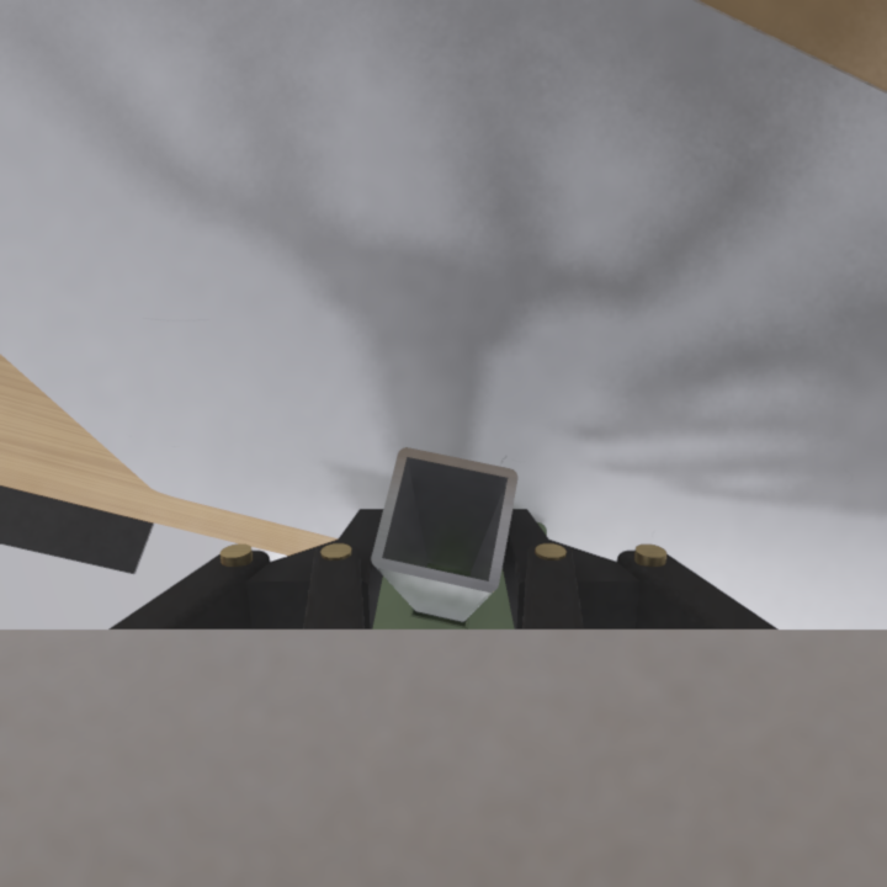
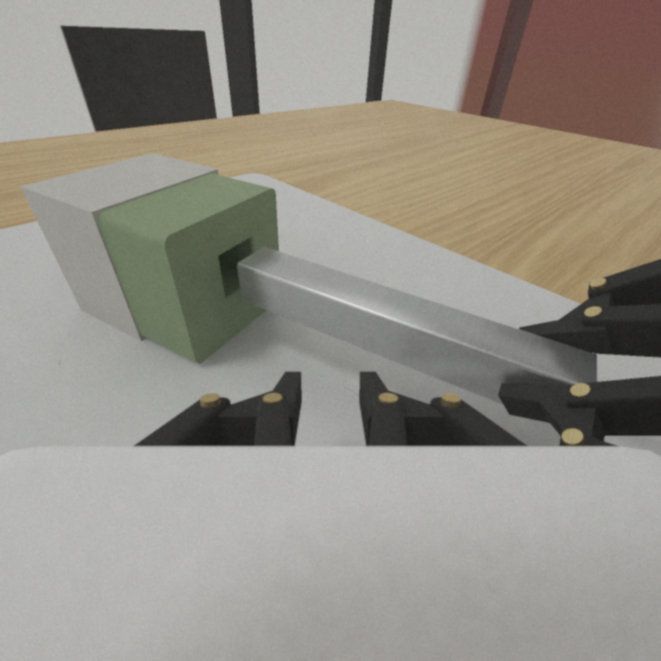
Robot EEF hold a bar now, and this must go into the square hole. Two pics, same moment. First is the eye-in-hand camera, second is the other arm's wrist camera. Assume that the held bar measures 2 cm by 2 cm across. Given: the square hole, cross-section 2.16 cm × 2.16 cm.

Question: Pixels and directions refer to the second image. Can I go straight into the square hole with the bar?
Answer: Yes. It's lined up and straight, so guide it straight in.
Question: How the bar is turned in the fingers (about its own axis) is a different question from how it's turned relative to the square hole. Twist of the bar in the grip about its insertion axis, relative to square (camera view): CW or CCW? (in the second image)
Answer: CW
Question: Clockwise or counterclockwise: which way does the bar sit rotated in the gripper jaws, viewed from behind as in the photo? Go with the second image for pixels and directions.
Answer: Clockwise
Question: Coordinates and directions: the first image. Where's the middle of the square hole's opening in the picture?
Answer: (445, 592)
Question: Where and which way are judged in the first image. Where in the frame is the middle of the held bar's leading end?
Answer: (444, 589)
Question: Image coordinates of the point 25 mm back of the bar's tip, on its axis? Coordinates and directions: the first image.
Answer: (444, 583)
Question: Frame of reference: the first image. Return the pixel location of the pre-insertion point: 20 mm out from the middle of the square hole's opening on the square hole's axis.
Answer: (445, 588)
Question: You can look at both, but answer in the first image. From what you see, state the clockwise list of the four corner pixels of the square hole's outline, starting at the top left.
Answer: (424, 559), (477, 571), (466, 627), (412, 614)
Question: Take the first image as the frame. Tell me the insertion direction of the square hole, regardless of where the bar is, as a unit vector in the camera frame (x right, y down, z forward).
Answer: [0.00, 0.32, 0.95]
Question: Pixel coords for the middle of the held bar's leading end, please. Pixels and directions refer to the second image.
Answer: (253, 273)
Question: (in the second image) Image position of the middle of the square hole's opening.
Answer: (238, 267)
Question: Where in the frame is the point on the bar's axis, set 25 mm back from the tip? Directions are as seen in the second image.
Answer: (299, 290)
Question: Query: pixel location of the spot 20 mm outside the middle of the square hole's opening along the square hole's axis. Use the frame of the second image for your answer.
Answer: (273, 280)
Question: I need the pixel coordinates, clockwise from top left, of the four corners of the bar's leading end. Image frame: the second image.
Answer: (236, 263), (265, 245), (268, 282), (242, 301)
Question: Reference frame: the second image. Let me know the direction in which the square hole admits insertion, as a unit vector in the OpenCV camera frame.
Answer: [-0.87, -0.34, 0.36]
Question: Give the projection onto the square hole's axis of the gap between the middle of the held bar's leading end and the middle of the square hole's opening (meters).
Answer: 0.009
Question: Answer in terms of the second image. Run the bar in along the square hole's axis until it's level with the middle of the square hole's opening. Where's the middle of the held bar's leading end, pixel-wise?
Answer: (239, 268)
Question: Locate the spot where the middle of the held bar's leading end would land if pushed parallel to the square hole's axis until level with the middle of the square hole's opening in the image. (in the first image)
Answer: (444, 591)
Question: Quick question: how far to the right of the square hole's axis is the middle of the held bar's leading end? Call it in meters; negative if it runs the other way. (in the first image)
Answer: 0.000
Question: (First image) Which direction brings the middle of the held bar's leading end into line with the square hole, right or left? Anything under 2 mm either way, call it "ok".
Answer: ok
